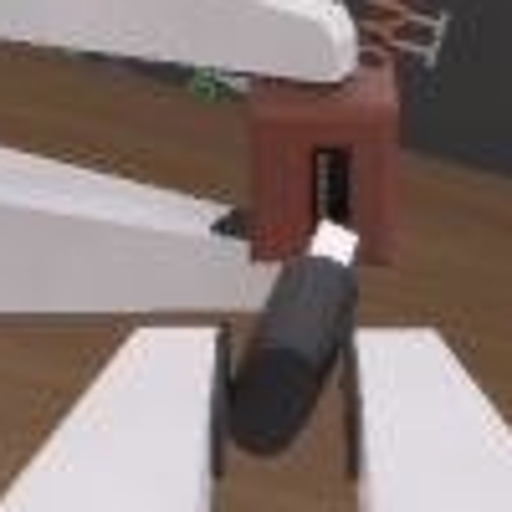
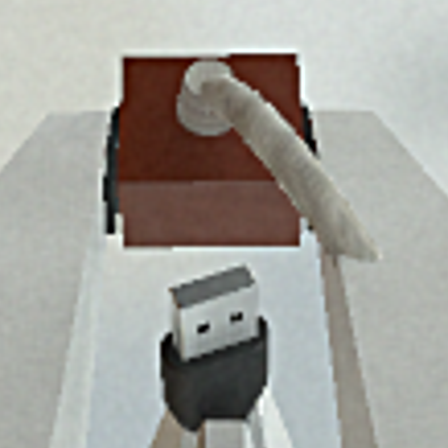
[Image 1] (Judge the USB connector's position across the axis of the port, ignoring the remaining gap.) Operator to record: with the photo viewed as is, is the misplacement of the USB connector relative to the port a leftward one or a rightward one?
Leftward
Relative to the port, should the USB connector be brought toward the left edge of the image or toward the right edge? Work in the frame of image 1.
It should be brought toward the right edge.
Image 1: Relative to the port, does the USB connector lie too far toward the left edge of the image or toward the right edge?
It lies too far toward the left edge.
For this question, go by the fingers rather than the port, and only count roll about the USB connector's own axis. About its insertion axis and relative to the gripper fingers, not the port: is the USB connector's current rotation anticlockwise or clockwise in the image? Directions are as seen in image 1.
clockwise
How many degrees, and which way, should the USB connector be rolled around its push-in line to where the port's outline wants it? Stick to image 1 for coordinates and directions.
21.0° counterclockwise.
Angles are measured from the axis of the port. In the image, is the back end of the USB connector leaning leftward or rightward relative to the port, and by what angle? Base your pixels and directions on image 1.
Leftward, 9.7°
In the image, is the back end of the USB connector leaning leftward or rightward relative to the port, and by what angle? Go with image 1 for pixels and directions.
Leftward, 9.7°
